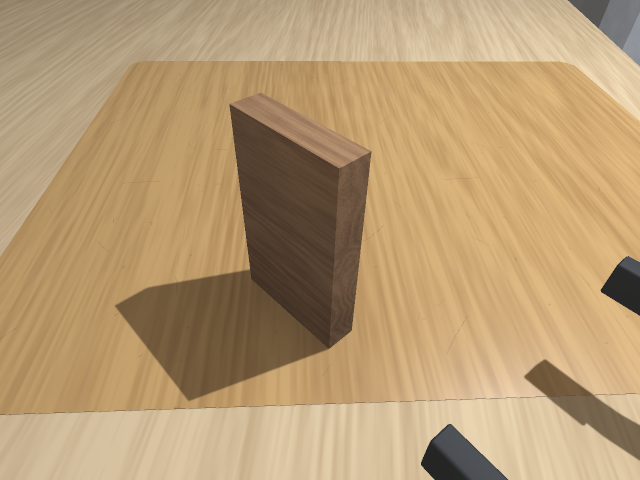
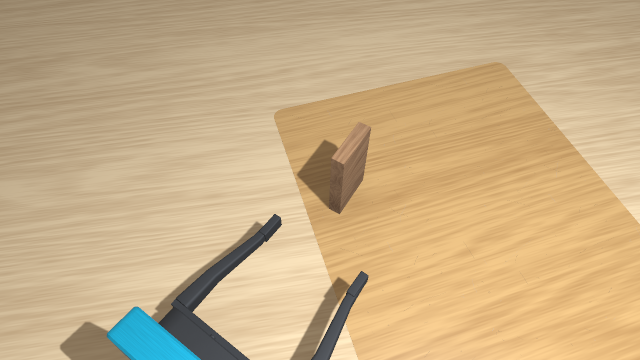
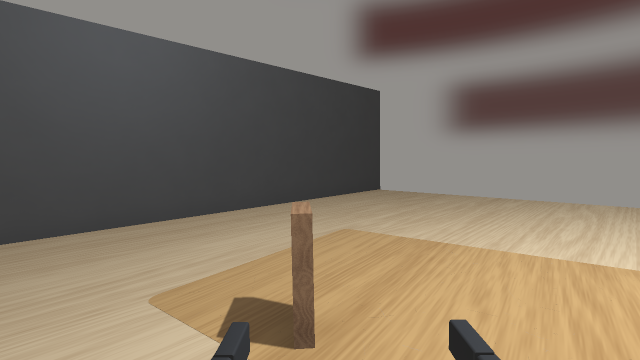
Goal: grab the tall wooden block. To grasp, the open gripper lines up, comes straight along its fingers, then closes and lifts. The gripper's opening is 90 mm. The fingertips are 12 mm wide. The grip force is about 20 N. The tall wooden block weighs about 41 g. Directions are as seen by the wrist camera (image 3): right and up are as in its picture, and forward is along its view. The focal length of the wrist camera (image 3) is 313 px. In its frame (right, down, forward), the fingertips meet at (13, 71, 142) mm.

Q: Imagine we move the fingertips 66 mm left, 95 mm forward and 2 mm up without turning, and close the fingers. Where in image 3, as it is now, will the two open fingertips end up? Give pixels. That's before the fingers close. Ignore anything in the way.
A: (190, 271) and (308, 270)

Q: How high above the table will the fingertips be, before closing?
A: 41 mm

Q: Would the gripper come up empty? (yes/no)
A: yes

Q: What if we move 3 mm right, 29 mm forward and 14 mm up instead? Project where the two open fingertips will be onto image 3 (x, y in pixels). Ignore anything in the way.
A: (266, 285) and (431, 283)

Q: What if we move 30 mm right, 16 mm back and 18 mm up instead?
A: (316, 311) and (541, 308)

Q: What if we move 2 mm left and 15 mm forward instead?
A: (251, 322) and (431, 320)

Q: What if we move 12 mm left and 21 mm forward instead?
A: (236, 316) and (409, 314)
